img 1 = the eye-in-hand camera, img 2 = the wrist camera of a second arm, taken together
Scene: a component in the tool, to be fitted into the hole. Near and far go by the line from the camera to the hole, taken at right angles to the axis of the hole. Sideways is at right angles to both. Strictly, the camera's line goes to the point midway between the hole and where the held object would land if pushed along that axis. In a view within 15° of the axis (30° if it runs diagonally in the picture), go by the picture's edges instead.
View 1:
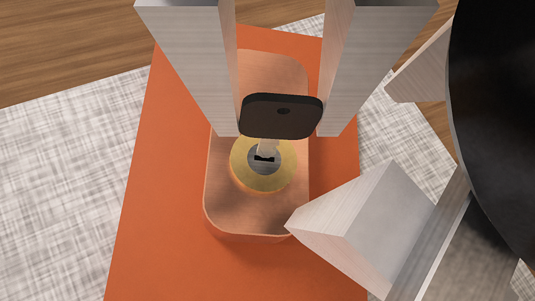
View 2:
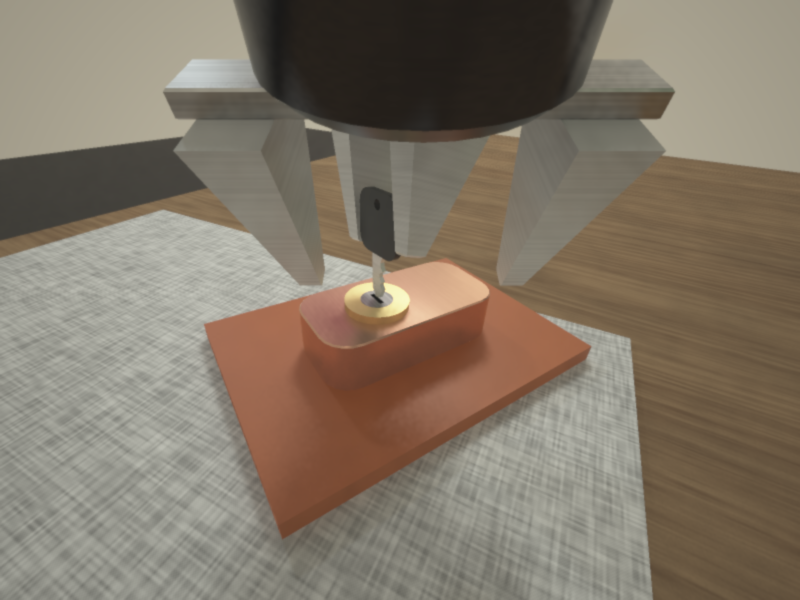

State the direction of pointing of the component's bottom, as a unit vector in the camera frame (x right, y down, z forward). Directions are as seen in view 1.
[-0.14, 0.39, 0.91]
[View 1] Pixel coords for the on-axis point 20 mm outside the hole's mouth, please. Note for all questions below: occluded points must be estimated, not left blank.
(274, 138)
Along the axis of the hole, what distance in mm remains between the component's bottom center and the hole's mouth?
1.1 mm
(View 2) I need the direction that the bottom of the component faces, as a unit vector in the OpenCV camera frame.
[-0.04, 0.87, 0.50]
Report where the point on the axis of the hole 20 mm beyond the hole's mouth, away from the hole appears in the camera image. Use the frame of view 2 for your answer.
(377, 255)
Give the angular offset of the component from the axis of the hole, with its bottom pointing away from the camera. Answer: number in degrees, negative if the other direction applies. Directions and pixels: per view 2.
-3
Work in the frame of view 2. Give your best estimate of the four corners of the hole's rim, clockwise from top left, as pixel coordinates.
(369, 294), (374, 293), (384, 302), (379, 303)
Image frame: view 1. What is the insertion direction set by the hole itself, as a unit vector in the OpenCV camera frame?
[-0.19, 0.37, 0.91]
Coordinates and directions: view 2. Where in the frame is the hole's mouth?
(377, 298)
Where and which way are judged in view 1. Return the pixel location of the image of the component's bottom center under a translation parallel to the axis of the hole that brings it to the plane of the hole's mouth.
(265, 156)
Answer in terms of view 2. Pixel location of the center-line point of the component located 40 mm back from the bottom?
(380, 200)
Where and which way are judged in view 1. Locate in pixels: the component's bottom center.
(265, 155)
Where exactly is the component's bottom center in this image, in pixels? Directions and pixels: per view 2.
(379, 296)
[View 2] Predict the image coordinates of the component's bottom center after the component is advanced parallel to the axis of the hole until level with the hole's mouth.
(379, 298)
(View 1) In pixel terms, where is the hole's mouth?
(264, 158)
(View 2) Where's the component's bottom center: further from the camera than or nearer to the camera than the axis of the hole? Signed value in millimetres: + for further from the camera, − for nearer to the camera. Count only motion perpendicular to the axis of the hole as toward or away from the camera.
0.3
